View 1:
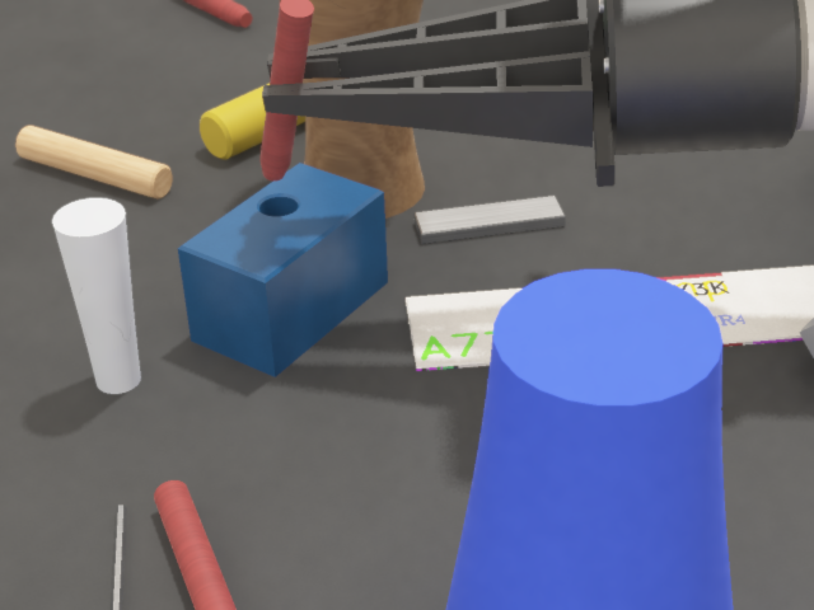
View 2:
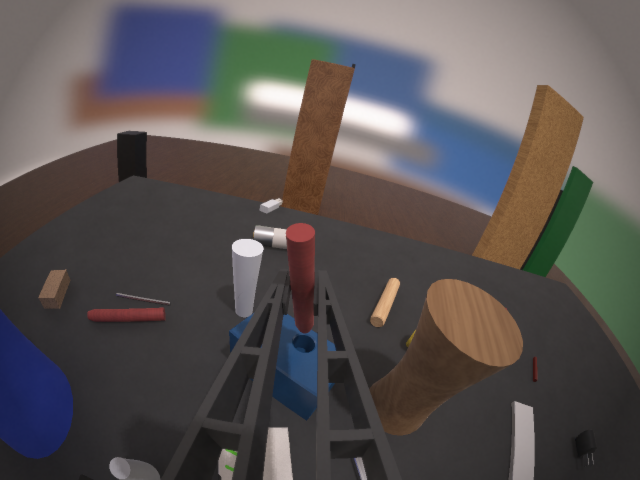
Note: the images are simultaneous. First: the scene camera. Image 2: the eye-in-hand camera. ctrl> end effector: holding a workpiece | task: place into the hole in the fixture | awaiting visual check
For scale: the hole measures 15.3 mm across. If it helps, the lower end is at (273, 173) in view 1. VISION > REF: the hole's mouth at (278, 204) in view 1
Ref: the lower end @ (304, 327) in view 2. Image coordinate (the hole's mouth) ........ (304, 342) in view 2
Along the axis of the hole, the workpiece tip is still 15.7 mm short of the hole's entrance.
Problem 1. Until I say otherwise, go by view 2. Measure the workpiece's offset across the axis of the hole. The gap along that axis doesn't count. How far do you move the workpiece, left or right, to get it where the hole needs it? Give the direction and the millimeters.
2.5 mm right
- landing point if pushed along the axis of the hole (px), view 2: (300, 341)

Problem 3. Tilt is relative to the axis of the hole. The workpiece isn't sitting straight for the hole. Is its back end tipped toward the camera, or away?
Toward

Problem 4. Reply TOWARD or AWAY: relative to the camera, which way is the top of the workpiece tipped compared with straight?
TOWARD
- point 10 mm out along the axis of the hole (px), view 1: (276, 183)
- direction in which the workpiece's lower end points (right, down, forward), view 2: [-0.02, 0.74, 0.67]
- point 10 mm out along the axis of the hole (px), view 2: (307, 334)
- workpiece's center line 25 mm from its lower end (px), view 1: (280, 125)
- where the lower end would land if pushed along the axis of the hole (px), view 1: (276, 208)
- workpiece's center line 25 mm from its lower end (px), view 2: (303, 306)

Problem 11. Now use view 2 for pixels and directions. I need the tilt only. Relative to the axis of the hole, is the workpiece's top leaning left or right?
left

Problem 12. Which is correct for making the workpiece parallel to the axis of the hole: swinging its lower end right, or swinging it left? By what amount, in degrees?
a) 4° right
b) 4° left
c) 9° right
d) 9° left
d

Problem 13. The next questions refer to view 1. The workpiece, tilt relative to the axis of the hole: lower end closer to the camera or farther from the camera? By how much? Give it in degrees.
13° farther

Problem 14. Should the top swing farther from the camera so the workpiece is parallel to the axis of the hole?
yes
